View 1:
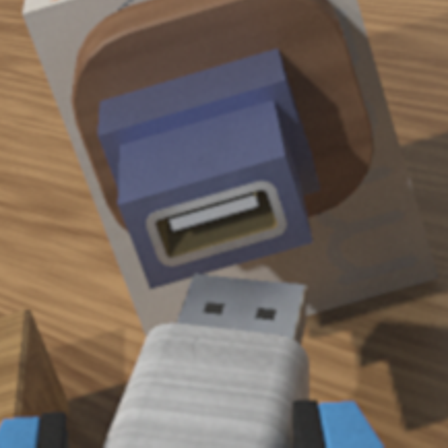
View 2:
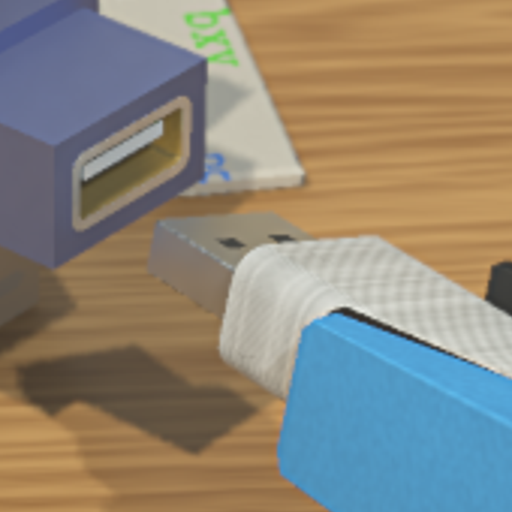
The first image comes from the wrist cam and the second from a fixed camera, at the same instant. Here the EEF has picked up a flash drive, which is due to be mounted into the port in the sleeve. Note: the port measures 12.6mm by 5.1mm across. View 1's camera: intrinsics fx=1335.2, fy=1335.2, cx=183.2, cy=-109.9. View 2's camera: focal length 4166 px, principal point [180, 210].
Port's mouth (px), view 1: [216, 223]
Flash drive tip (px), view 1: [250, 296]
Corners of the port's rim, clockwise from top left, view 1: [153, 220], [265, 187], [279, 227], [167, 259]
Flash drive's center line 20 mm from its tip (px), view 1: [211, 428]
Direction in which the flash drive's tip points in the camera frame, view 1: [0.22, -0.32, 0.92]
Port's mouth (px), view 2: [131, 162]
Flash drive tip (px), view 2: [208, 240]
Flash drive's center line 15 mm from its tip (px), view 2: [325, 314]
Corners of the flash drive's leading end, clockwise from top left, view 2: [154, 218], [272, 210], [261, 261], [143, 271]
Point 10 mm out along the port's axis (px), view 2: [229, 205]
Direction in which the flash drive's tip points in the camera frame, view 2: [-0.59, -0.37, 0.72]
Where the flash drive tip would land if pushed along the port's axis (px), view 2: [144, 212]
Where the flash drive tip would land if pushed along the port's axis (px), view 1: [245, 260]
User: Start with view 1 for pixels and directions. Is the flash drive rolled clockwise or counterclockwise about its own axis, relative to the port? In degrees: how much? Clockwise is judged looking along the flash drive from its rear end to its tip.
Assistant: Clockwise, 15°
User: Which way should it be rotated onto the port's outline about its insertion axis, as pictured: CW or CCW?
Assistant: CCW
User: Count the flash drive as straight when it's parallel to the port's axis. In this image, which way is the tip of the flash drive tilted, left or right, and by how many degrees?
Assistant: Right, 15 degrees
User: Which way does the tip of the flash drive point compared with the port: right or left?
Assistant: Right
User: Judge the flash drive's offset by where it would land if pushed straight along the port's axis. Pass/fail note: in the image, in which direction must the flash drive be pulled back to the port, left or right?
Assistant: Left
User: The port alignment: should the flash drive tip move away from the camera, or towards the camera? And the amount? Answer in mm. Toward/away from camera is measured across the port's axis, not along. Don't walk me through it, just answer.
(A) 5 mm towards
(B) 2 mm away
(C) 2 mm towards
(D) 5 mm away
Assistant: A
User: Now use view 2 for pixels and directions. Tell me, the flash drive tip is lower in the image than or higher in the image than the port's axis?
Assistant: Lower
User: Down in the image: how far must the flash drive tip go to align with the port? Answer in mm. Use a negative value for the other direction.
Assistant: -3
